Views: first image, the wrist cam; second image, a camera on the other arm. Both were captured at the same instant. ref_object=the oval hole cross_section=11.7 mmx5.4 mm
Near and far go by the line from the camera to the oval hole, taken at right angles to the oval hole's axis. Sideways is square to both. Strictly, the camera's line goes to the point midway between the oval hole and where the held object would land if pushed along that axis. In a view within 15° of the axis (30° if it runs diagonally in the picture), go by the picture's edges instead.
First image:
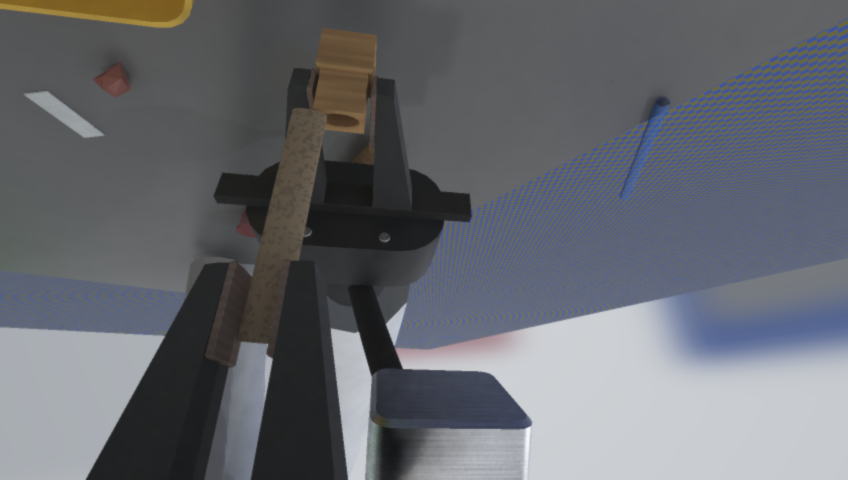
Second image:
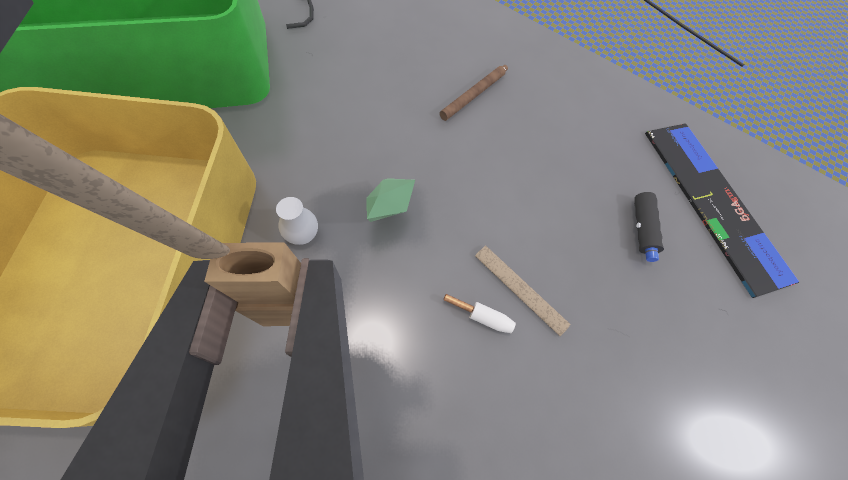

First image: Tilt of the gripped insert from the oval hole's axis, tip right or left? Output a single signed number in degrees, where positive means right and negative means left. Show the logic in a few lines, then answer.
Tip at (309, 113)
50 mm back along its center line: (275, 272)
If it were straight, that would be at (279, 266)
The difference has a component of 4.4 px left
At about 4.31 px/mm, that's 4.4 / 4.31 = 1.0 mm
Its back end leans asin(1.0 / 50) = 1° that way, so its tip points right
Answer: 1
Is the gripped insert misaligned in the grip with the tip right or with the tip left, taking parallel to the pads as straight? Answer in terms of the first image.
right
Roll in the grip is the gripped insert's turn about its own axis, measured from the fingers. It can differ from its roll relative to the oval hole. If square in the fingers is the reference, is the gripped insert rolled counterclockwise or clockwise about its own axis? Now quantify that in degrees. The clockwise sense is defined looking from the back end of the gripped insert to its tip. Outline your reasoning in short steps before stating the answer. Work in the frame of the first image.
Across its tip, its midline runs from (293, 110) to (326, 116)
Square in the fingers, that would run from (293, 112) to (326, 114)
So it's rolled about 11° clockwise
Answer: 11 degrees clockwise
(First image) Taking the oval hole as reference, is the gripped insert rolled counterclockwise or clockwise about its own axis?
clockwise
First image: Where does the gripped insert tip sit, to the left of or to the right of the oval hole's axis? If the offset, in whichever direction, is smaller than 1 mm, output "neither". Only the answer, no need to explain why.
left
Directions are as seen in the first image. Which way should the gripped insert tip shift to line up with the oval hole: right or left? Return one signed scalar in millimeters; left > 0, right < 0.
-8.9
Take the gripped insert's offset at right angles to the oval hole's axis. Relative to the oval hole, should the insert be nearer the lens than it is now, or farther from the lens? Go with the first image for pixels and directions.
Farther
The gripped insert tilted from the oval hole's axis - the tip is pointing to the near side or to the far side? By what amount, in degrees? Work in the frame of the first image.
6 degrees to the near side
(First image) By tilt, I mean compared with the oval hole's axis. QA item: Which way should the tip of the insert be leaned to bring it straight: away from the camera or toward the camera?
The tip should be leaned 6° away from the camera.
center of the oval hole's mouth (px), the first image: (339, 121)
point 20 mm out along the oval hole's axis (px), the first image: (331, 173)
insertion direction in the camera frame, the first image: [0.01, -0.89, 0.45]
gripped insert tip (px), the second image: (206, 250)
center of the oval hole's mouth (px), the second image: (245, 261)
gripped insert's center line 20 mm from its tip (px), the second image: (133, 212)
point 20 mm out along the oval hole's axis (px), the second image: (192, 215)
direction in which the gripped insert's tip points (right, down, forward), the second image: [0.04, 0.34, 0.94]
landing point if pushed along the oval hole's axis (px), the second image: (207, 250)
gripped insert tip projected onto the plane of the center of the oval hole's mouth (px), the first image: (310, 112)
